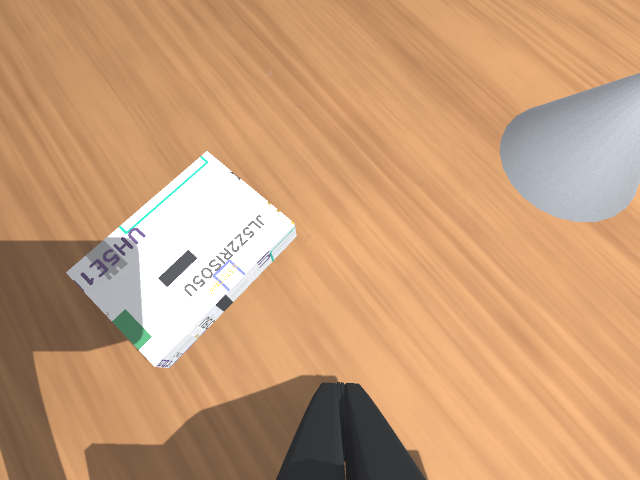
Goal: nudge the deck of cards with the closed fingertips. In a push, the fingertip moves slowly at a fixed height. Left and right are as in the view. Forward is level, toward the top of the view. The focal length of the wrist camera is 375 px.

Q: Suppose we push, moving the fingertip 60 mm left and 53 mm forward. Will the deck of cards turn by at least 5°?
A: No
